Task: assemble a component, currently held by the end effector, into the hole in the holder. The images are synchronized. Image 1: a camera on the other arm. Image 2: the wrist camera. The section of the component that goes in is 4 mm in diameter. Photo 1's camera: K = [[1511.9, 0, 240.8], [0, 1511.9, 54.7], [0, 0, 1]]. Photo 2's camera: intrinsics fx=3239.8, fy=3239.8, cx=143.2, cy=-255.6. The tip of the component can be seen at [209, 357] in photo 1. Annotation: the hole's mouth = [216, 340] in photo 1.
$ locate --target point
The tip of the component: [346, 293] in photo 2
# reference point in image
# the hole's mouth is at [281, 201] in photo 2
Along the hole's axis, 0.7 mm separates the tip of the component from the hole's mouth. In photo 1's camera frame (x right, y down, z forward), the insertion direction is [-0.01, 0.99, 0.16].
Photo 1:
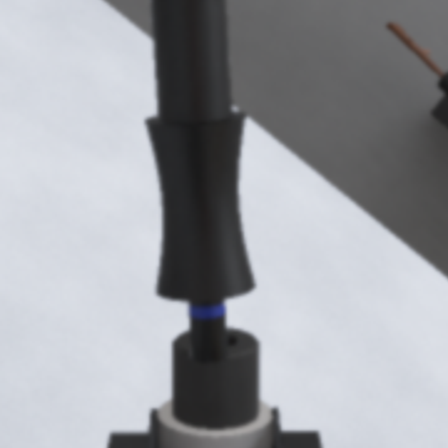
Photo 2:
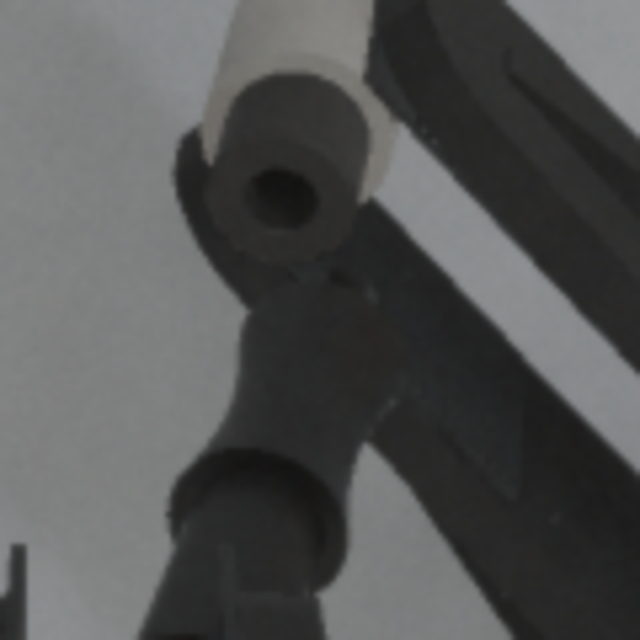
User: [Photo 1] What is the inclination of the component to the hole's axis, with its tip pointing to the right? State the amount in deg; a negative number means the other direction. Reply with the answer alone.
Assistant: 4

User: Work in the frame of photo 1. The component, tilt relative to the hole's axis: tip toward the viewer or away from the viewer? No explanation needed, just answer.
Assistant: Toward

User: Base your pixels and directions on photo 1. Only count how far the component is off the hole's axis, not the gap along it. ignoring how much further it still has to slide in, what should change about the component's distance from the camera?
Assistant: make it farther

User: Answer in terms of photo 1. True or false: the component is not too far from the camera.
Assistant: True
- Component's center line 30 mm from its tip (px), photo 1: [192, 74]
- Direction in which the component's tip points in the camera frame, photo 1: [0.06, 0.99, 0.10]
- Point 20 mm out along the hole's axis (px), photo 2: [238, 375]
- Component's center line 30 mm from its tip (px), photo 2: [239, 574]
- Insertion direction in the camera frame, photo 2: [0.16, -0.37, 0.91]
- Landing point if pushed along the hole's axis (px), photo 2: [347, 287]
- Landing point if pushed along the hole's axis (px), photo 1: [209, 364]
